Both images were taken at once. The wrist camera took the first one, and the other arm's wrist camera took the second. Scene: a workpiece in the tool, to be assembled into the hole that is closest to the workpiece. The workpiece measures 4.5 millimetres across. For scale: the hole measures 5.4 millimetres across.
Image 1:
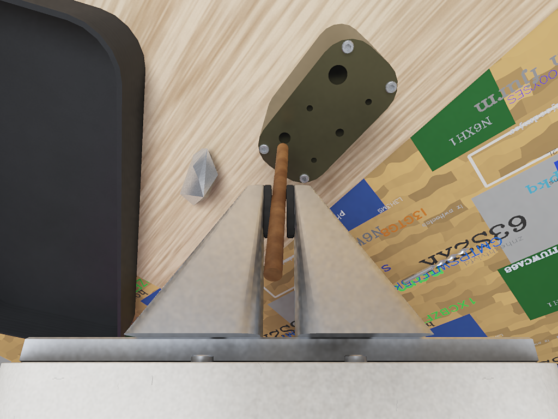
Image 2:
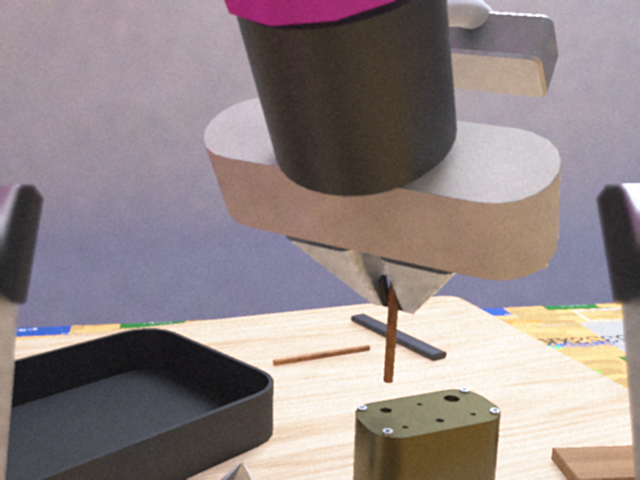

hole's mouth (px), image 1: (284, 138)
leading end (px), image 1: (282, 148)
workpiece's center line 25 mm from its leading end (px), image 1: (280, 178)
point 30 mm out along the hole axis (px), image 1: (280, 170)
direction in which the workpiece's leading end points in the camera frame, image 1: [0.04, -0.57, 0.82]
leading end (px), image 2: (388, 381)
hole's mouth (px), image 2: (386, 410)
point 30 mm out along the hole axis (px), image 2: (389, 345)
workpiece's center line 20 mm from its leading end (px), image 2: (391, 338)
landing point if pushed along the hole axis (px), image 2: (386, 409)
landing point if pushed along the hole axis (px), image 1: (284, 135)
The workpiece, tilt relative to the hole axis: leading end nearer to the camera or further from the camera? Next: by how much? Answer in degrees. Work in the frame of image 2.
0 degrees
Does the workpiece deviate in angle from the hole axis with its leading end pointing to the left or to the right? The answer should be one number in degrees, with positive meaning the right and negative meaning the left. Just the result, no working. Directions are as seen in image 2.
-1
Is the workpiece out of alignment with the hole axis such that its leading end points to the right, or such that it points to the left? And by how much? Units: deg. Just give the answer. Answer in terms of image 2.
1 degree left
